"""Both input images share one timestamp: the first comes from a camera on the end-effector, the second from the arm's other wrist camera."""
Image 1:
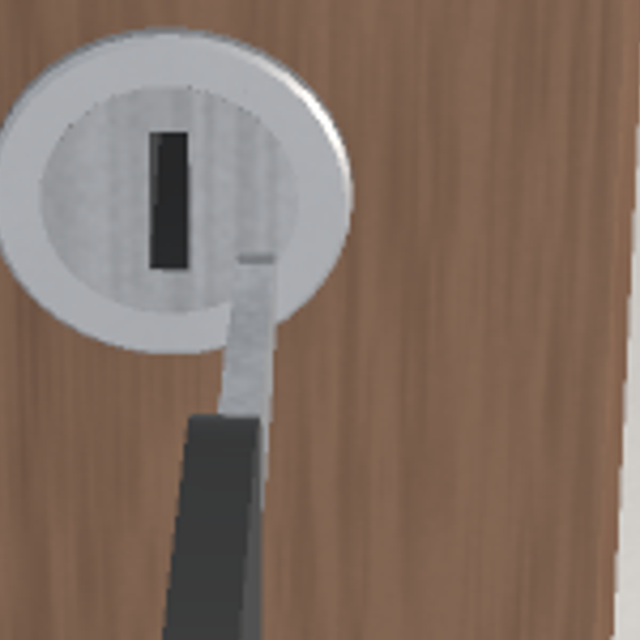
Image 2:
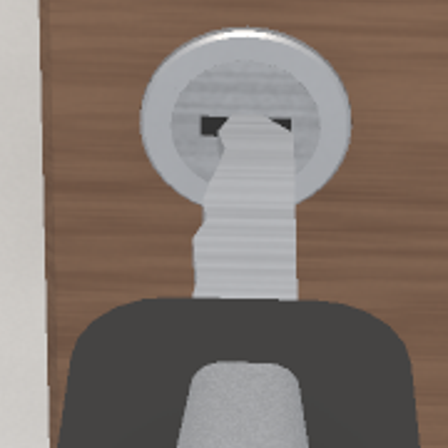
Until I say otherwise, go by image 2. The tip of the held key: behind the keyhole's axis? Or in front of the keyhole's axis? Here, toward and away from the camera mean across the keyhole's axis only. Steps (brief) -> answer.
Image 2: tip at (246, 123), keyhole at (245, 127)
Image 1: tip at (257, 275), keyhole at (169, 201)
Let g be the gap along the axis, d the offset away from image 2's camera, and s the offset to the right in image 2
s ≈ 0.0 mm
In image 2 it looks -0.4 mm out along the axis: 0.52 g + 0.85 d = -0.4
In image 1 it looks 5.1 mm across the axis (right is positive): -1.0 d + 0.05 s = 5.1
Solving: g = 7.6 mm, d = -5.1 mm
=> In front
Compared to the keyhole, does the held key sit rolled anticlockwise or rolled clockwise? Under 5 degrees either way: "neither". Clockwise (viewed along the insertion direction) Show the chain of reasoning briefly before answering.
Across its tip, its midline runs from (232, 122) to (260, 123)
Matched to the keyhole, that would run from (232, 122) to (260, 123)
So it's rolled about 0°
=> neither
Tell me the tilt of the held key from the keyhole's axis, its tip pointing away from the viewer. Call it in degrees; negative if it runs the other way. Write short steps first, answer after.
Tip at (246, 123)
30 mm back along its center line: (241, 339)
If it were straight, that would be at (238, 326)
The difference has a component of 13.2 px away from the viewer
At about 10.6 px/mm, that's 13.2 / 10.6 = 1.2 mm
Its back end leans asin(1.2 / 30) = 2° that way, so its tip points toward the viewer
=> -2
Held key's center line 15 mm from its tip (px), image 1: (243, 436)
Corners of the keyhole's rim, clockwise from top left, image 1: (148, 131), (188, 132), (189, 270), (150, 269)
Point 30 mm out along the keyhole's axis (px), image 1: (149, 521)
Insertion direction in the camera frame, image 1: [0.02, -0.35, 0.94]
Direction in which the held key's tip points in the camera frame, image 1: [0.06, -0.36, 0.93]
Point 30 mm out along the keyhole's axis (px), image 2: (238, 318)
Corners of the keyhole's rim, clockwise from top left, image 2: (200, 115), (291, 118), (290, 138), (199, 135)
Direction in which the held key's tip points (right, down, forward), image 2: [0.01, -0.39, 0.92]
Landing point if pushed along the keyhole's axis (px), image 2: (247, 82)
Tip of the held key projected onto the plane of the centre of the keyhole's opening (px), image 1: (257, 203)
